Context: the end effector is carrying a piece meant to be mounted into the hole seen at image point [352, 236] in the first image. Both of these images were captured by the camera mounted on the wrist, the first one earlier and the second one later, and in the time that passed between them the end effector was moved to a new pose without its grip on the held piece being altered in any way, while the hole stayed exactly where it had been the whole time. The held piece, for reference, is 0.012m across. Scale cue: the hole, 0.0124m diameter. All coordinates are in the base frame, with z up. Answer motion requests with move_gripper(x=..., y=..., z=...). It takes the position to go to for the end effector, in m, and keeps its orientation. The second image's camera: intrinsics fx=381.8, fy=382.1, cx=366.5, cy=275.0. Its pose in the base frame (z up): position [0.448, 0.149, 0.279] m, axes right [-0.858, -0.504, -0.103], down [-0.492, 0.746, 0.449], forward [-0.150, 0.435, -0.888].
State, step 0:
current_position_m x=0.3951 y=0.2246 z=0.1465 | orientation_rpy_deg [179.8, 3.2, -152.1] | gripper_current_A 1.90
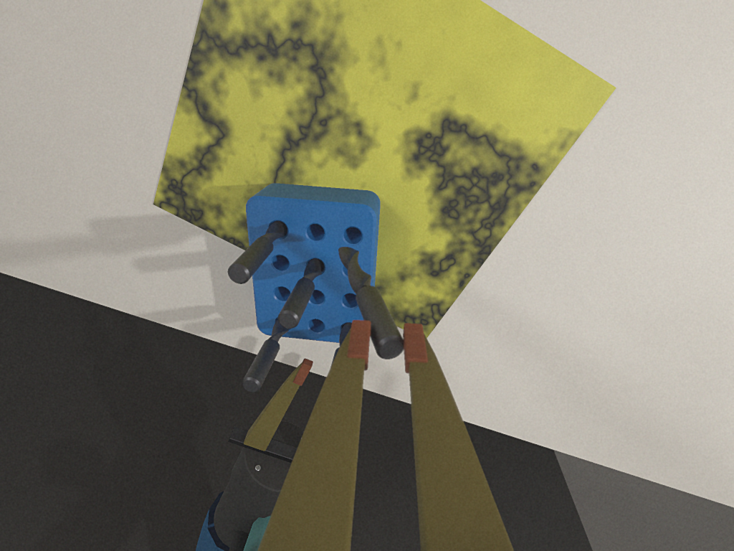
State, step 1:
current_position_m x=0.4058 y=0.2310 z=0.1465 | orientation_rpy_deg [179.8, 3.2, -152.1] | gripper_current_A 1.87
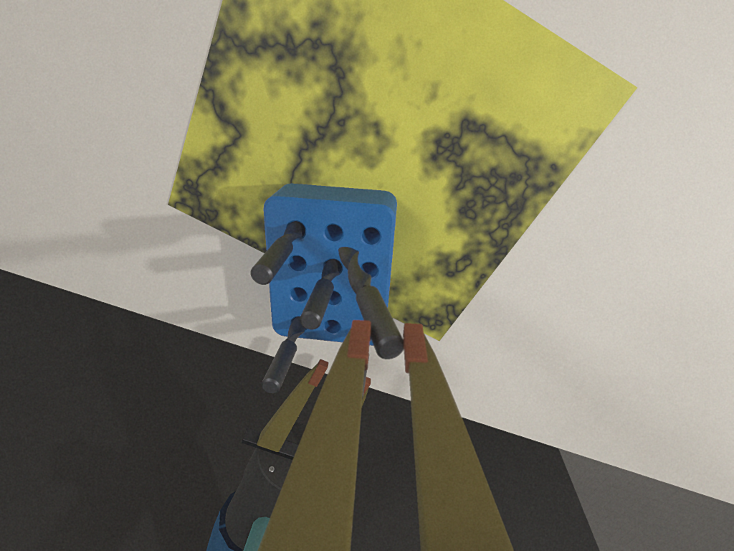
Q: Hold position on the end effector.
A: move_gripper(x=0.4058, y=0.2310, z=0.1465)

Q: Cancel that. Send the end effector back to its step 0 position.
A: move_gripper(x=0.3951, y=0.2246, z=0.1465)
